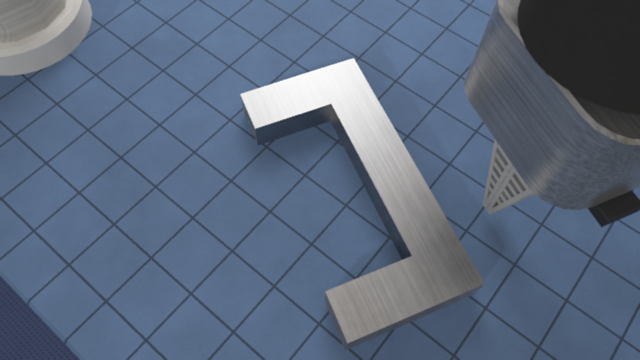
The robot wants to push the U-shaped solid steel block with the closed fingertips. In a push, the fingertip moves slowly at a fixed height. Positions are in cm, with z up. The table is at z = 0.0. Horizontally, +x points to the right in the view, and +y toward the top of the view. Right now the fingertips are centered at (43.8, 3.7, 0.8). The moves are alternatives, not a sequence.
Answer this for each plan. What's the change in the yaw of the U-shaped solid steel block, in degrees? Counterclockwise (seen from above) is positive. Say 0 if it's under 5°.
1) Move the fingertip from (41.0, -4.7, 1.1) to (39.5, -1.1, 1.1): 0
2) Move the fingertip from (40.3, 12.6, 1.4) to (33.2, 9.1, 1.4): 25
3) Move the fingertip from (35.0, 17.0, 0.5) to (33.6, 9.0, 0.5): 9
